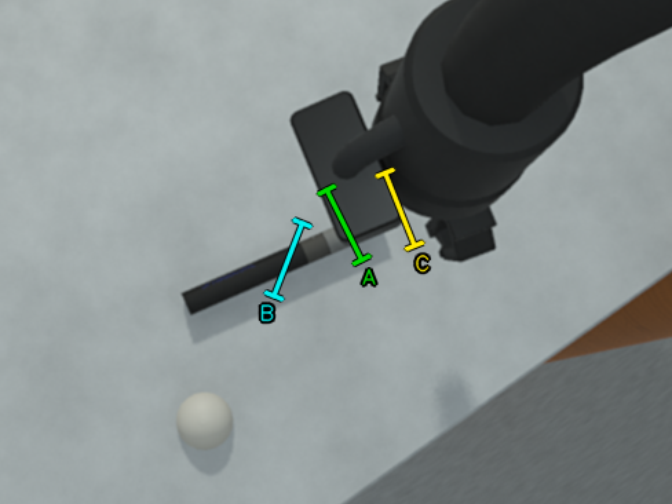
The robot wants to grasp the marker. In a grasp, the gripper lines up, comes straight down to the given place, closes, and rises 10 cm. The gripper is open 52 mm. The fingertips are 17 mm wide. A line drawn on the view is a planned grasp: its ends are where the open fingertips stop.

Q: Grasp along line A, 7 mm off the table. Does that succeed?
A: Yes
